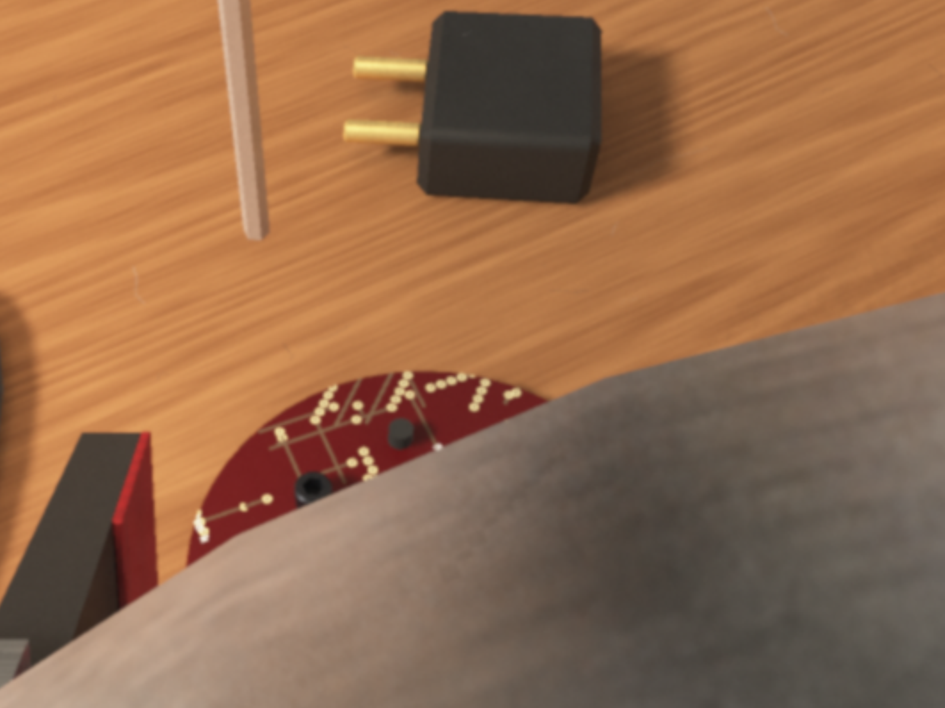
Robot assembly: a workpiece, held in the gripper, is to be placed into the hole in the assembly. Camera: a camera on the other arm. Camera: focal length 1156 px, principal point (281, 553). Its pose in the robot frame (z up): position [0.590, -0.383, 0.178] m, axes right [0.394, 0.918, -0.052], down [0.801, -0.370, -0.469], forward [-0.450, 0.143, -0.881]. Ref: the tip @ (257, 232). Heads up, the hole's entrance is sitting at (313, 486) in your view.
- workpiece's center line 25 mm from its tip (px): (240, 61)
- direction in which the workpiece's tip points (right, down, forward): [0.05, 0.47, 0.88]
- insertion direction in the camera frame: [0.05, 0.47, 0.88]
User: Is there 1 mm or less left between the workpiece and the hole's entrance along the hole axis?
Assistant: no
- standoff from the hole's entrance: 63.5 mm
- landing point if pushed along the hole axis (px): (283, 495)
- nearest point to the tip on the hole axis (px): (298, 219)
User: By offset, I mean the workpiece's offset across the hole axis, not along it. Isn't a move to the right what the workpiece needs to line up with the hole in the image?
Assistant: Yes
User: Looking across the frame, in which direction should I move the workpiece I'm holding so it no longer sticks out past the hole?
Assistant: To the right.
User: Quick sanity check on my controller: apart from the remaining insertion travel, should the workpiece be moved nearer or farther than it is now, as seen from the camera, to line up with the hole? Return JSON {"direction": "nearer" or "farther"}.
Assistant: {"direction": "farther"}
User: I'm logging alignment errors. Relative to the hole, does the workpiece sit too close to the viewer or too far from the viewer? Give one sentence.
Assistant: It sits too close to the viewer.
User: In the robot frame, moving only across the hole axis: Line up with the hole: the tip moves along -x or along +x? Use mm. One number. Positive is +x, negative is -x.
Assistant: +0.4
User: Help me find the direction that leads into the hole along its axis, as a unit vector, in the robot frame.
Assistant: [0.00, 0.00, -1.00]
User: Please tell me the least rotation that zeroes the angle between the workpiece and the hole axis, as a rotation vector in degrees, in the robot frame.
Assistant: [0, 0, 0]
